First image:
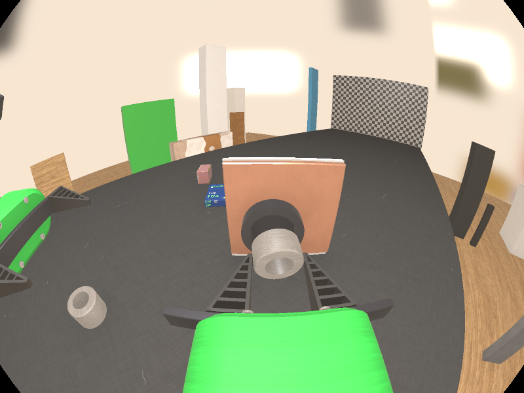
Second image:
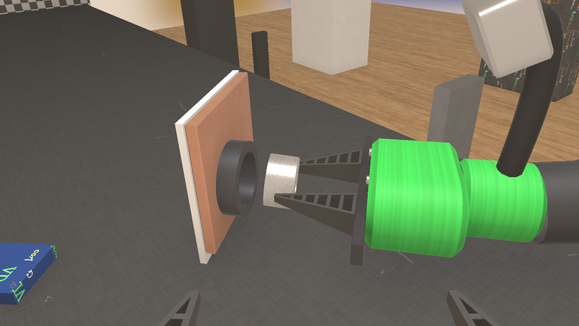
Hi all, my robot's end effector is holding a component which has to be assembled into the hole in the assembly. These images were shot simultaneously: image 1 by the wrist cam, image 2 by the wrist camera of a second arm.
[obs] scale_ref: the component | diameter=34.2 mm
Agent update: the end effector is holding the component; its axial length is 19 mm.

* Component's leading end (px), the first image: (275, 245)
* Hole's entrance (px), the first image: (272, 234)
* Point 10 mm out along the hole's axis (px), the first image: (273, 242)
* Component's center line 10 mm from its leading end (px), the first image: (277, 256)
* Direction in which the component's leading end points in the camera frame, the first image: [-0.10, -0.56, 0.82]
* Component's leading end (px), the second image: (267, 179)
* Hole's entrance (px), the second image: (248, 178)
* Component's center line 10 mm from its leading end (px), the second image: (282, 181)
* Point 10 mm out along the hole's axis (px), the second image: (262, 180)
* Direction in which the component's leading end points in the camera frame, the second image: [-0.99, -0.14, 0.05]
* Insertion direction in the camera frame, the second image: [-0.98, -0.08, 0.20]
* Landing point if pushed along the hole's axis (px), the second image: (248, 177)
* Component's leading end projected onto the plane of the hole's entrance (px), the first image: (274, 234)
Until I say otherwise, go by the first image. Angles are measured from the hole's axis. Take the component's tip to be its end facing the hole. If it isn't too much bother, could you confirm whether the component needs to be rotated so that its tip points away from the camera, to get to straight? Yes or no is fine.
Yes
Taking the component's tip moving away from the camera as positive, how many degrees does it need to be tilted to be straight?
8°
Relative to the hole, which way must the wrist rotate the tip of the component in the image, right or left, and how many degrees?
Right, 5 degrees
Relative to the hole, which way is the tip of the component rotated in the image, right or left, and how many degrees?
Left, 5 degrees
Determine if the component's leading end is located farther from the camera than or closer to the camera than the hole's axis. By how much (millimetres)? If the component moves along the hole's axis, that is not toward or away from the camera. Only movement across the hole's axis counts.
0.0 mm
